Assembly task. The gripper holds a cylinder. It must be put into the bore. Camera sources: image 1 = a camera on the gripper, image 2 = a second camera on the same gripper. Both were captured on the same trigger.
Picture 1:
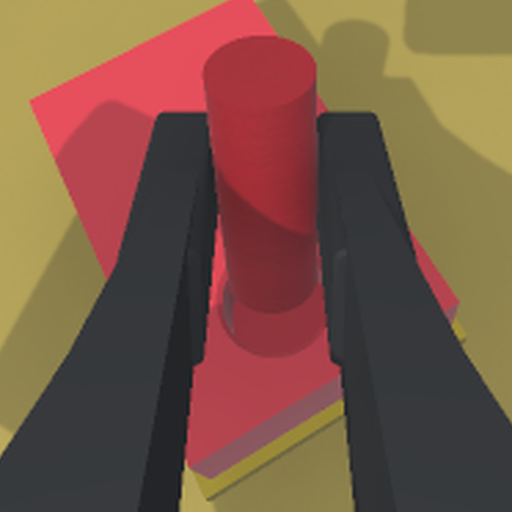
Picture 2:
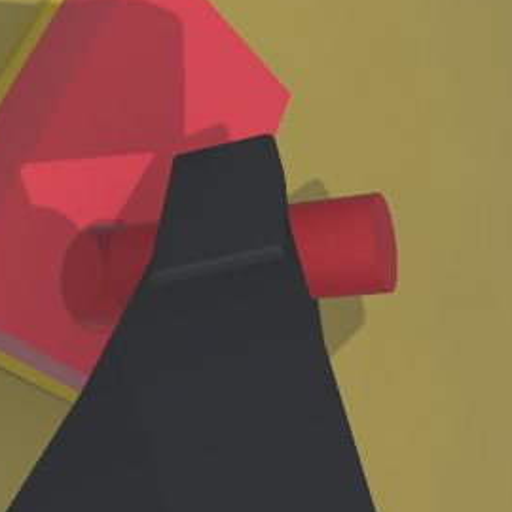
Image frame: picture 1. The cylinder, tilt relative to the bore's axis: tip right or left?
left
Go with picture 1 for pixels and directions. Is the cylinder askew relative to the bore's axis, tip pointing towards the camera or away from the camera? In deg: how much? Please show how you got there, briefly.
If it were straight, the cylinder would be seen about 18° from end-on
It's seen about 36° from end-on
Its tail end leans 36 - 18 = 18° away from the camera, so its tip points towards the camera
So: 18° towards
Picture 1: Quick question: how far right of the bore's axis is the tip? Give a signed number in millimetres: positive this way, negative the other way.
+0.9
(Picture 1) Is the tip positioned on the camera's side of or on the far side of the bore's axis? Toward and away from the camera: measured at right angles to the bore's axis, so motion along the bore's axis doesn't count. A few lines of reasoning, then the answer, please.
Picture 1: tip at (272, 273), bore at (274, 296)
Picture 2: tip at (132, 268), bore at (107, 275)
Let g be the gap along the axis, d the offset away from picture 1's camera, and s the offset to the right in picture 1
s ≈ 0.9 mm
In picture 1 it looks 3.2 mm out along the axis: 0.28 g + 0.96 d - 0.01 s = 3.2
In picture 2 it looks 3.8 mm out along the axis: 0.63 g + 0.41 d + 0.66 s = 3.8
Solving: g = 3.6 mm, d = 2.3 mm
So: far side
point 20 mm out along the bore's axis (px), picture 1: (259, 255)
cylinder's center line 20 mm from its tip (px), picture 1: (267, 186)
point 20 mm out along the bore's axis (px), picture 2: (196, 283)
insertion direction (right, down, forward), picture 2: [-0.76, 0.07, 0.65]
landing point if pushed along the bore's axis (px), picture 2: (118, 267)
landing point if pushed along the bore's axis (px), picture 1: (275, 280)
